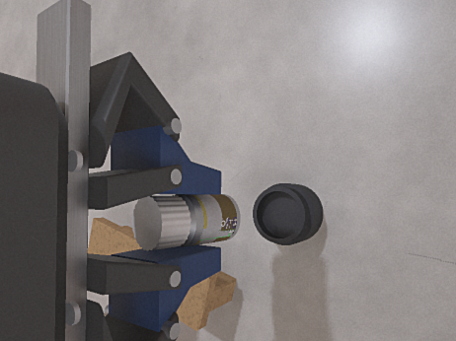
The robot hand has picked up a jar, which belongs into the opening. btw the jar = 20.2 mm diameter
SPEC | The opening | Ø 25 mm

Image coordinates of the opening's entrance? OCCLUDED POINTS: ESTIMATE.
(277, 214)

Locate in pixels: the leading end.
(226, 216)

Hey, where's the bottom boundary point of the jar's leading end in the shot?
(228, 235)

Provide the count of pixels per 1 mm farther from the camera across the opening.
1.8

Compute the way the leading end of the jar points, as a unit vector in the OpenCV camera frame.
[0.68, 0.02, 0.73]

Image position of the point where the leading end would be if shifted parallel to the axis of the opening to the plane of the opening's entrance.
(263, 213)

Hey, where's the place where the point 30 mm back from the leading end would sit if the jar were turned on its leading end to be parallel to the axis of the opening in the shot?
(179, 221)

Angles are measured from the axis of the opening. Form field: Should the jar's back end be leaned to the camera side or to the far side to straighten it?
The back end should be leaned 10° to the camera side.

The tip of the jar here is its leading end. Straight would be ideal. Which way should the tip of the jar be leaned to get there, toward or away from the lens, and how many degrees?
Away from the lens, 10°

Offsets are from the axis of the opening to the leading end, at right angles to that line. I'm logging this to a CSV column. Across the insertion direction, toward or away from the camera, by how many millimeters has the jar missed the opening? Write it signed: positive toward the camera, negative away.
-8.3

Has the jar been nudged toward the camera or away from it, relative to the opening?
Away from it

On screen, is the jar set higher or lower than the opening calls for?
higher

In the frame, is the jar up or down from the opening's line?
It's up from the line in the frame.

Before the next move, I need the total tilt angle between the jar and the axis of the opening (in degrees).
10°
